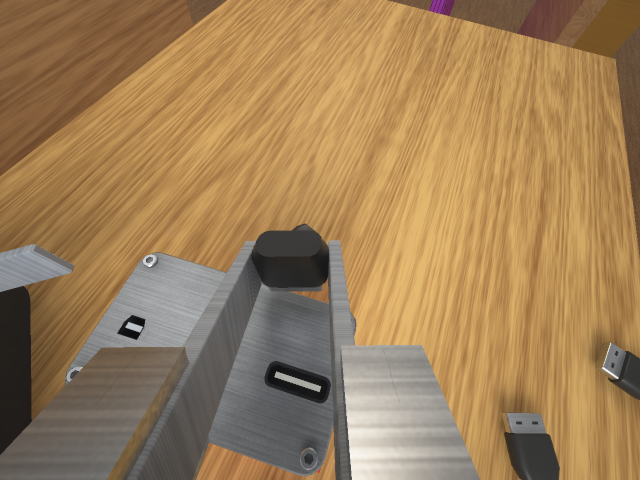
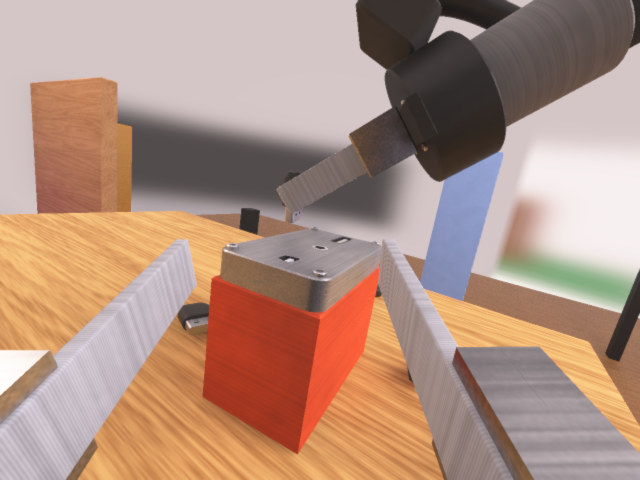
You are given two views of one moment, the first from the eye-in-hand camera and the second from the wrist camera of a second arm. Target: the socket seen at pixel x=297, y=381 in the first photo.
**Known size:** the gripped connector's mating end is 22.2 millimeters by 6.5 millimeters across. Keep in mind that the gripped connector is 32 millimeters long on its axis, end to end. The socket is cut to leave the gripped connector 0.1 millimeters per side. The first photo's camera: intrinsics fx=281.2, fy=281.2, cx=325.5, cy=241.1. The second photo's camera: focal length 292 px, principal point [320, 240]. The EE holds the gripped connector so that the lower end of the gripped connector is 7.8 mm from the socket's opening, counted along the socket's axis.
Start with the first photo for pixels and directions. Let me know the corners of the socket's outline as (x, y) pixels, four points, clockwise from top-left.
[272, 362], [329, 381], [323, 401], [265, 381]

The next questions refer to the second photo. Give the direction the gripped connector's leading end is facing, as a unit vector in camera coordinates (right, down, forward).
[-0.08, 0.97, 0.24]

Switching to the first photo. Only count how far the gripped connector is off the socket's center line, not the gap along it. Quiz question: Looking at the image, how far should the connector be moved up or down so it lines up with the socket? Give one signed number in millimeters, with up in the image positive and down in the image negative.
-35.2 mm

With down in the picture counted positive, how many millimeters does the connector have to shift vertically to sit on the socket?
35.2 mm

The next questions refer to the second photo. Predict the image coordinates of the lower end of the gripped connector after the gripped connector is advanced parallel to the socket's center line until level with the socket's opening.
[291, 231]

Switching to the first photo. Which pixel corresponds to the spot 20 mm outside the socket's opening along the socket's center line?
[294, 380]

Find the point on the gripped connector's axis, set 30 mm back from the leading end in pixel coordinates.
[289, 246]

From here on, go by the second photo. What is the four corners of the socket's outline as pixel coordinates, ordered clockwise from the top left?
[330, 241], [343, 236], [352, 239], [340, 243]

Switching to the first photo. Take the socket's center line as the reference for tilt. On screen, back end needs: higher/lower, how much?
Lower, 4°

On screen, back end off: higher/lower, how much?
Higher, 4°

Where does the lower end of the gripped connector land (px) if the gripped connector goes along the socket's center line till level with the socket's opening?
[297, 290]

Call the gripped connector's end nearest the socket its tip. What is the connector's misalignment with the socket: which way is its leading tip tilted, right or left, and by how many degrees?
Right, 2 degrees

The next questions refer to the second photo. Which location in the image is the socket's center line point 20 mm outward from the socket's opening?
[346, 210]

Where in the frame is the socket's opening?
[341, 239]

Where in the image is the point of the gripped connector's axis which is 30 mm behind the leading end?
[295, 175]

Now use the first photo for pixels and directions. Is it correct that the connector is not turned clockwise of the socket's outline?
Yes

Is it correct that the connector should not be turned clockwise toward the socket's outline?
No

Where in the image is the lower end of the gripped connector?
[296, 284]

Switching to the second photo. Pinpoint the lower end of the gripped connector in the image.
[292, 220]

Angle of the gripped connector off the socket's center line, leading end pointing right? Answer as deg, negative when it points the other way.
4
